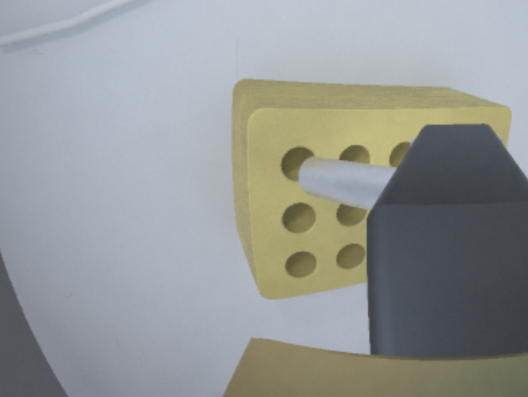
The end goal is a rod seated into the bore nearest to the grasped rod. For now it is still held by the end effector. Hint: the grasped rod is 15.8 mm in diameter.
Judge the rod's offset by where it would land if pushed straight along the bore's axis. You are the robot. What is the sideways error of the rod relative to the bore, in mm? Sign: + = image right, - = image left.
+1.7 mm
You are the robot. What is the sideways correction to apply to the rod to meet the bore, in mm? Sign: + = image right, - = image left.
-1.7 mm
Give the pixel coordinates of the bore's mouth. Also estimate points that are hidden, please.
[299, 165]
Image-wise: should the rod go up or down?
Down
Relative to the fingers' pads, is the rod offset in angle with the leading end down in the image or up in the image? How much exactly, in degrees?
down, 10°
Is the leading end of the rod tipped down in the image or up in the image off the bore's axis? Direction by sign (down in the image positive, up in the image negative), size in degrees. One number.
10
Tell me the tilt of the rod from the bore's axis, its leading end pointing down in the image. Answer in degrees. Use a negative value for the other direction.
10
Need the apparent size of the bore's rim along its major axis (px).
36 px
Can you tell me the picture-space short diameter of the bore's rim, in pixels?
34 px
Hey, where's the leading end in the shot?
[314, 176]
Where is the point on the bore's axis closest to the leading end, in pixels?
[311, 181]
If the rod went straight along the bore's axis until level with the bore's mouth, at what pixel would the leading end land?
[302, 160]
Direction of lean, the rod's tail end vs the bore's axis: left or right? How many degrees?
right, 22°
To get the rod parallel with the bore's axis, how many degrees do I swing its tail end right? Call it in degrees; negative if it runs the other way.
-22
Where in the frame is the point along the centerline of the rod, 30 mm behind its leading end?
[369, 186]
